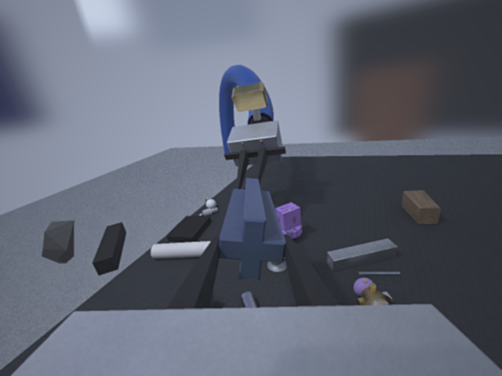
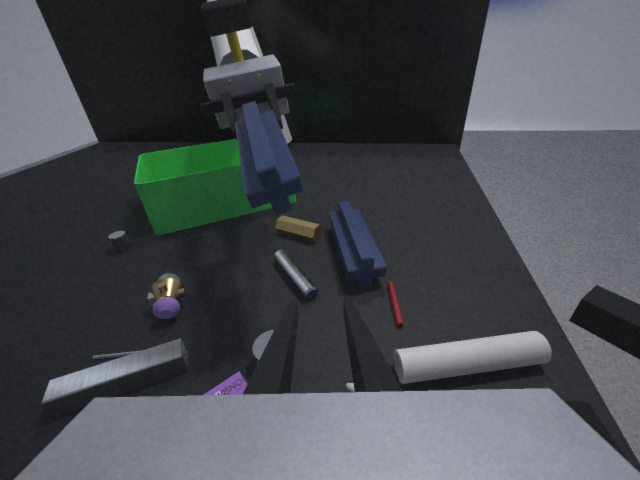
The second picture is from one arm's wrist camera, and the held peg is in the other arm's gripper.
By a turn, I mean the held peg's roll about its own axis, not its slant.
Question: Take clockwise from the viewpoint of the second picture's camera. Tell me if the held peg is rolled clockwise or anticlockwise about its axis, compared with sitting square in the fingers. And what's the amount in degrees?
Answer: 6° anticlockwise
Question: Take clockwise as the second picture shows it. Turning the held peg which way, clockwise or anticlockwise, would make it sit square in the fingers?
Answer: clockwise
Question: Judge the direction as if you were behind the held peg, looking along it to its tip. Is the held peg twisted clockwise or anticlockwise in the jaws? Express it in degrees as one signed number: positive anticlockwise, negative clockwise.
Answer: -6
